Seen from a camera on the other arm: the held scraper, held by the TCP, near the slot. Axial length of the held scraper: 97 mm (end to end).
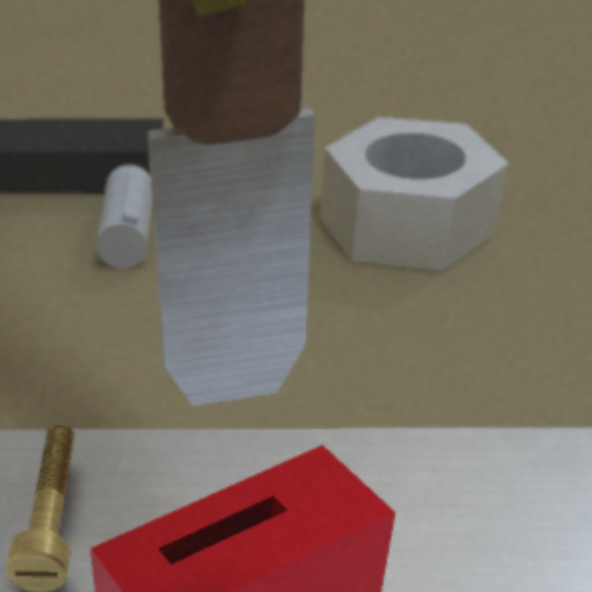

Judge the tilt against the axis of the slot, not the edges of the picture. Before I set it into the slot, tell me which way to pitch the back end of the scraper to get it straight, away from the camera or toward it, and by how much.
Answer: Toward the camera by 2.2°
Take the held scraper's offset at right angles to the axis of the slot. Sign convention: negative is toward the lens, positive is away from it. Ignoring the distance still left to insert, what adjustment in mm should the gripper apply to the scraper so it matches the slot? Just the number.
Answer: -5.1
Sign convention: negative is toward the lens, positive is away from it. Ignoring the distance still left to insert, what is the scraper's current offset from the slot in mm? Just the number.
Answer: 5.1
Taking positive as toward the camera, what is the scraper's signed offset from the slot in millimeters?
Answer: -5.1 mm
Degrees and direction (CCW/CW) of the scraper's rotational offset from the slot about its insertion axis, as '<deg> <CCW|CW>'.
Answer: 20.2 CW
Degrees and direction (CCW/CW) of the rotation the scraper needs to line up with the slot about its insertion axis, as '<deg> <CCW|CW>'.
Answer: 20.2 CCW
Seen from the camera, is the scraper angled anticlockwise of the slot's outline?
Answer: No
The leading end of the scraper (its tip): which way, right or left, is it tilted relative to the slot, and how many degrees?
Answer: Right, 1.7°
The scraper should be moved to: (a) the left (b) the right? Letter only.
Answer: a
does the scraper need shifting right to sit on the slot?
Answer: no
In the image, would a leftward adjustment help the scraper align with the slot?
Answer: Yes
